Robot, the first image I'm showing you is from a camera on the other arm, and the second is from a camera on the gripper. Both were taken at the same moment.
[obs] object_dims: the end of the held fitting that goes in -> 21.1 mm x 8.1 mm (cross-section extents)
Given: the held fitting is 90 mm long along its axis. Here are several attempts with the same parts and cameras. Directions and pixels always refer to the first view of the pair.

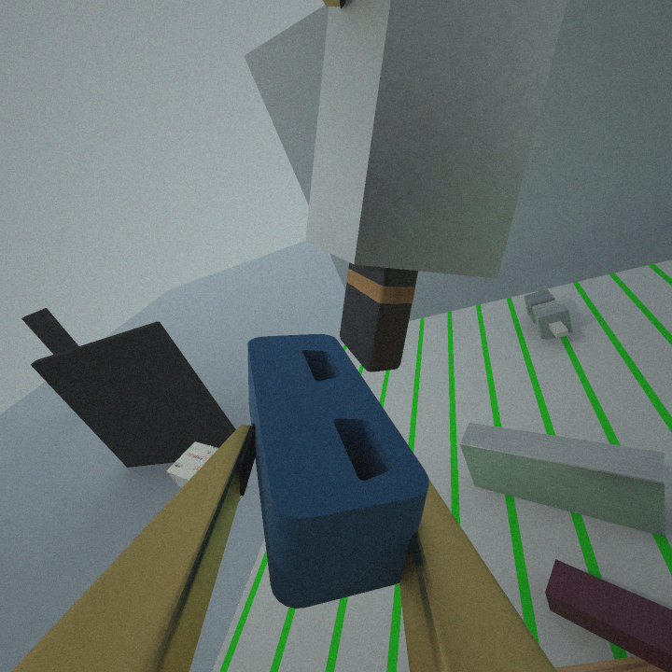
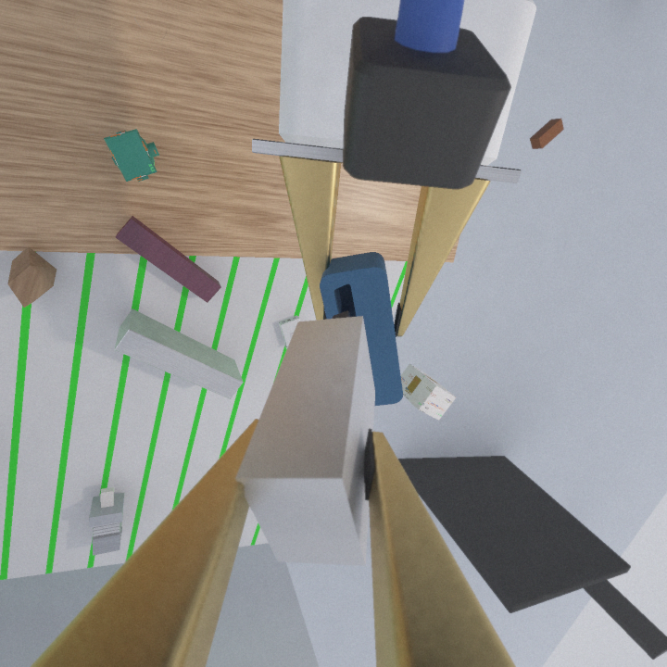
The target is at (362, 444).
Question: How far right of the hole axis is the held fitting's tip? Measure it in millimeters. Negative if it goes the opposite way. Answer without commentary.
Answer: -1.0
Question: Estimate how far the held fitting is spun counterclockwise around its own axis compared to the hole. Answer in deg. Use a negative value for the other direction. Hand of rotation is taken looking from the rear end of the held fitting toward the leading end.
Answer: -1
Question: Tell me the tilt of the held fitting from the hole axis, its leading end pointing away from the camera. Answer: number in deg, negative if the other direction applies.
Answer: -6

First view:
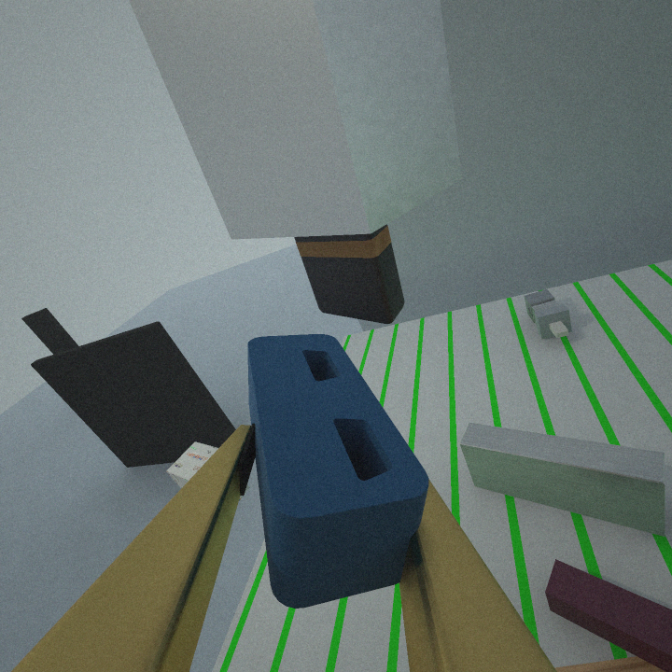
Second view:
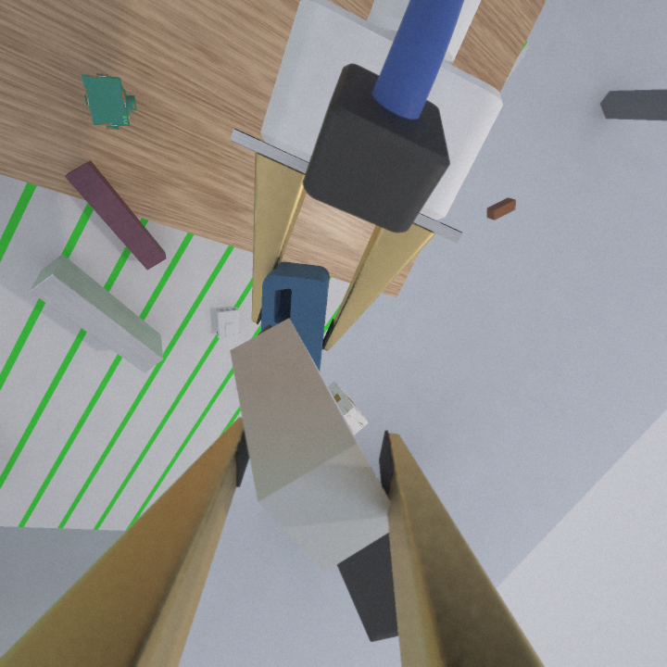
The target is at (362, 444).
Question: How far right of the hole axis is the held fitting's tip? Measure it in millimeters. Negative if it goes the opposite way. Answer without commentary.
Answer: -3.0
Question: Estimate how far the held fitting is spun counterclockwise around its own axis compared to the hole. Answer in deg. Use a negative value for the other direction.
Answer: 29
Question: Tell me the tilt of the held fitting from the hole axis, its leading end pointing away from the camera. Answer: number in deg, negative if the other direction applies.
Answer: 8

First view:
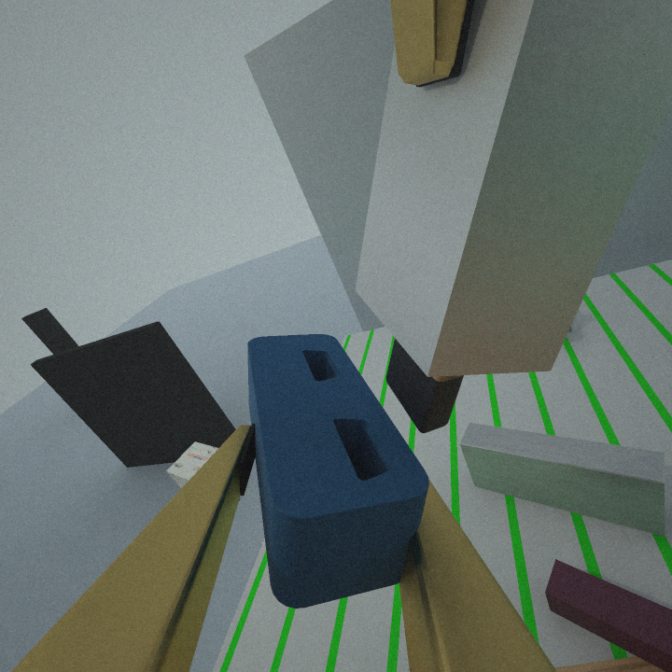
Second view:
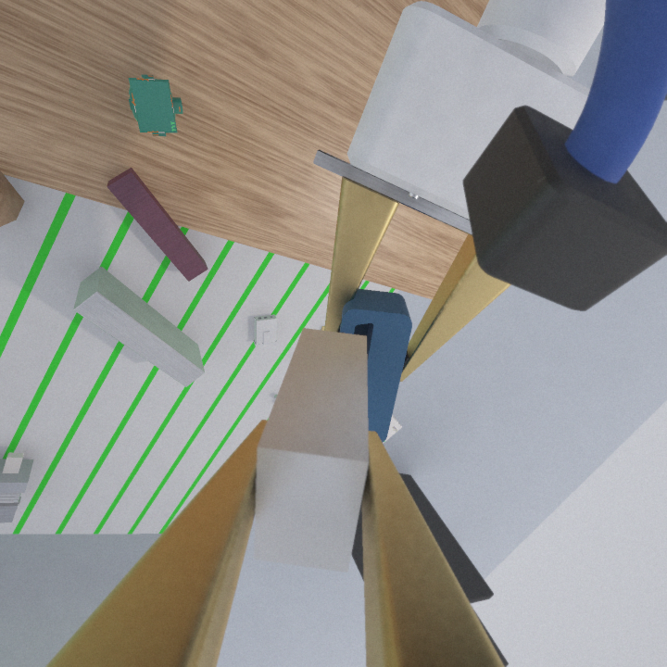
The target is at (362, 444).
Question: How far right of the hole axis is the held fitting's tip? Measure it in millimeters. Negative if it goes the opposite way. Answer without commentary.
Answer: 11.1
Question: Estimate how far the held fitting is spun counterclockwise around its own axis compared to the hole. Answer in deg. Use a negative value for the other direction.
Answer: 0
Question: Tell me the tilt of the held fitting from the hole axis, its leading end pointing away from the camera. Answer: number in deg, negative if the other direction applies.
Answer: 3

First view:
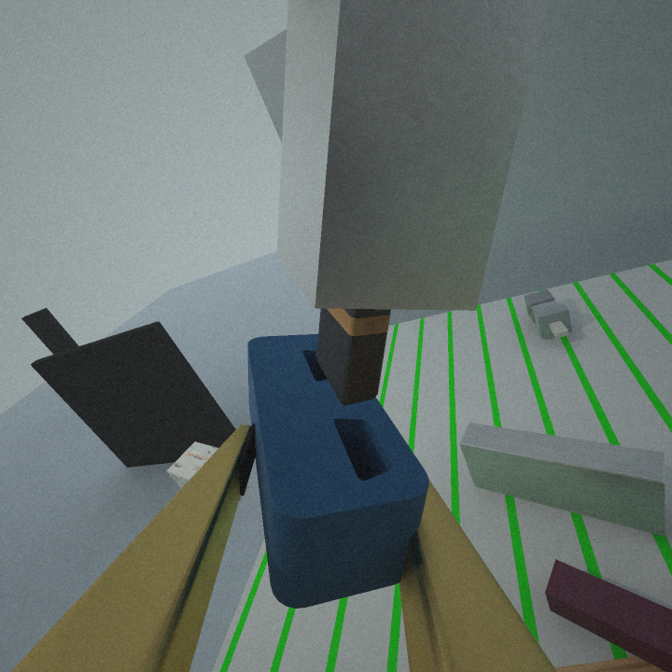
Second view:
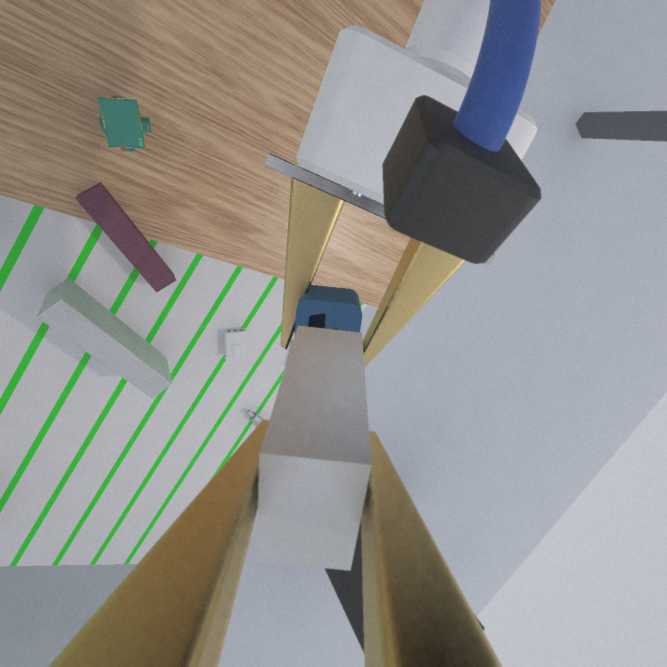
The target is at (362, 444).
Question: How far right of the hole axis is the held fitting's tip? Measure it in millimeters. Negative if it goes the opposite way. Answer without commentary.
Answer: -5.2
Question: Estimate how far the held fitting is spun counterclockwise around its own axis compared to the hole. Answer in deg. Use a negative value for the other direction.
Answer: 0
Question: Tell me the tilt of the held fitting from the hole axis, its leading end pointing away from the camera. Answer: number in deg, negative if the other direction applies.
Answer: -3

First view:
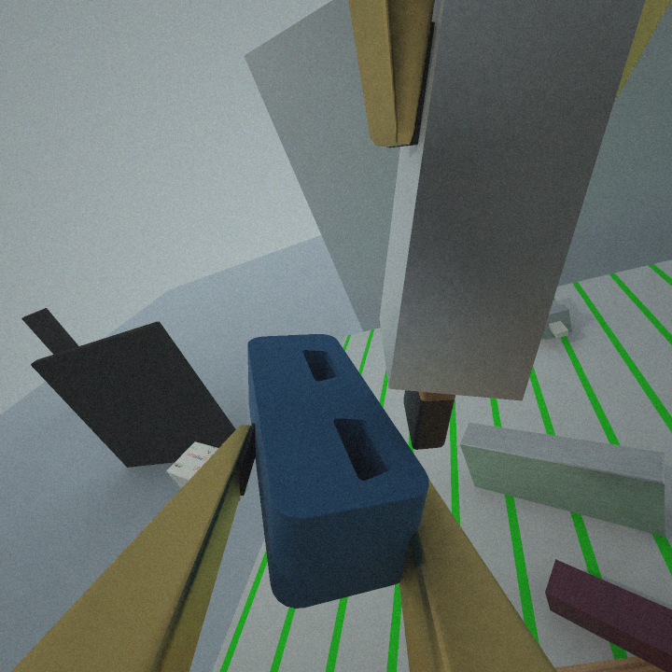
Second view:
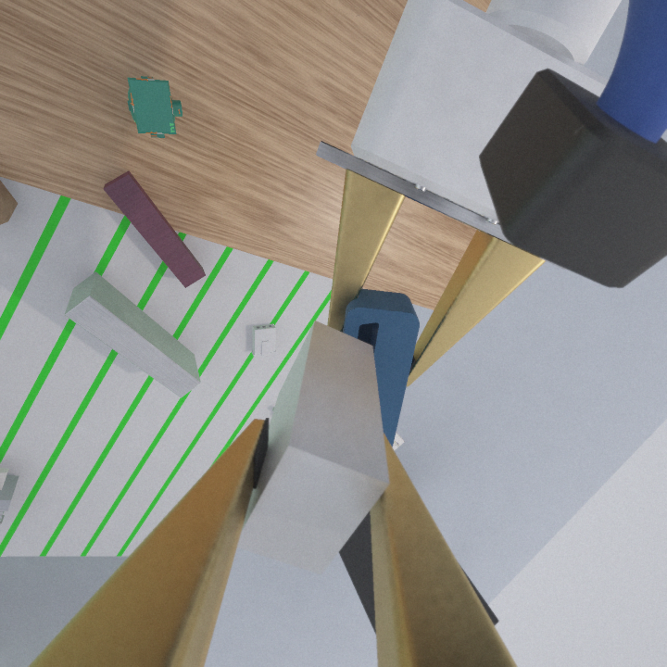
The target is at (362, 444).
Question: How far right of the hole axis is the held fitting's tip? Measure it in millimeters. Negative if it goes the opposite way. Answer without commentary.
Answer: 13.7
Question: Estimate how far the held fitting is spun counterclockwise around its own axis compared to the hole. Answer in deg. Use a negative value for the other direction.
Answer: -19
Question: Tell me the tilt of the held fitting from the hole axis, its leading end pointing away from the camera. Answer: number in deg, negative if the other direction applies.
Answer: 0
